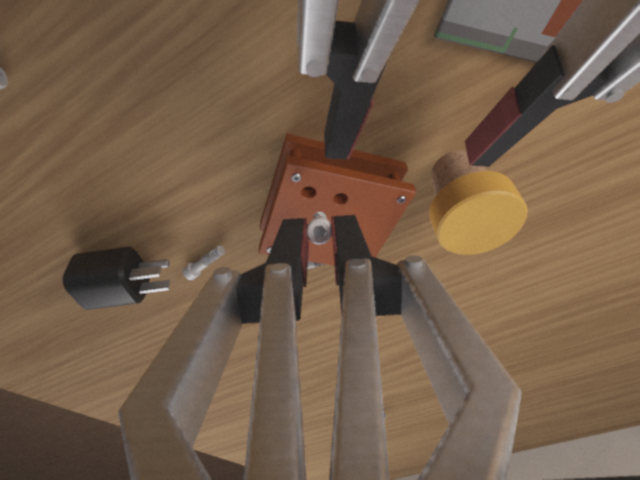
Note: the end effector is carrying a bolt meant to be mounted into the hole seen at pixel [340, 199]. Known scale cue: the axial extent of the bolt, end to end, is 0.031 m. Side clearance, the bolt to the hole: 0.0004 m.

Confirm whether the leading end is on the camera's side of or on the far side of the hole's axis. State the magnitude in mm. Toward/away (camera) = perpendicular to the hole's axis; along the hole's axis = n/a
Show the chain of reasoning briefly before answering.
Leading end at (319, 218), hole at (340, 199)
Gap along the axis ≈ 14.6 mm
Pushed straight in, it lands at (317, 196)
Its miss has a component of 6.1 px towards the camera
Scale that way ≈ 1.65 px/mm
Offset = 6.1 / 1.65 = 3.7 mm
Answer: Camera's side, 3.7 mm
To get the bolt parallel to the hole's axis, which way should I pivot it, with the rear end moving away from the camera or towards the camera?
Away
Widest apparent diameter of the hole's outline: 15 px
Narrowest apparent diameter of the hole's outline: 11 px
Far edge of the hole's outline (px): (341, 204)
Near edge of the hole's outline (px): (339, 193)
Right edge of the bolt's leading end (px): (326, 217)
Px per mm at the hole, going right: 2.2
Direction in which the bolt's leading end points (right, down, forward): [0.00, -0.21, 0.98]
